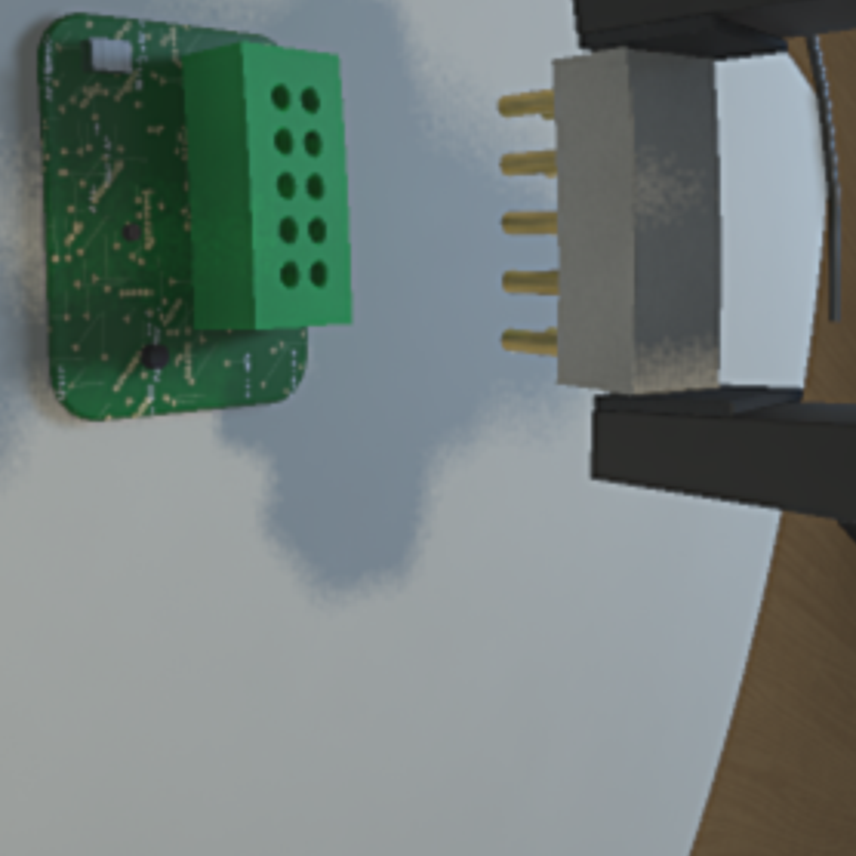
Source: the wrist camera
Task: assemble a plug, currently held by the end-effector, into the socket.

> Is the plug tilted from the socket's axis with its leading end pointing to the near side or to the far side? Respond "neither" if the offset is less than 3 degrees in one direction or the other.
Far side

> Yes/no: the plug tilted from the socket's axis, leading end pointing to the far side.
Yes

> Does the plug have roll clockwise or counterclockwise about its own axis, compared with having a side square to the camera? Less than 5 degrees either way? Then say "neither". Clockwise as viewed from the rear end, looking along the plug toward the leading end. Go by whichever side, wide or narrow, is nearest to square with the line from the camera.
neither

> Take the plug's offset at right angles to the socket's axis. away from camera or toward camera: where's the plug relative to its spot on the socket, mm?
toward camera, 20 mm

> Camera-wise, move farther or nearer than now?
Farther

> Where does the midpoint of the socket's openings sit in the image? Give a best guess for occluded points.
(301, 186)

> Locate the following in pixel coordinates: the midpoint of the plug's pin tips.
(529, 223)

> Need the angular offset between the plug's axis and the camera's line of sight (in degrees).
41.1

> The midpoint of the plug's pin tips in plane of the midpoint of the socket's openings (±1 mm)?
No

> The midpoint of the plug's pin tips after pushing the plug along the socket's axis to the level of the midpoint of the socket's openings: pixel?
(230, 241)
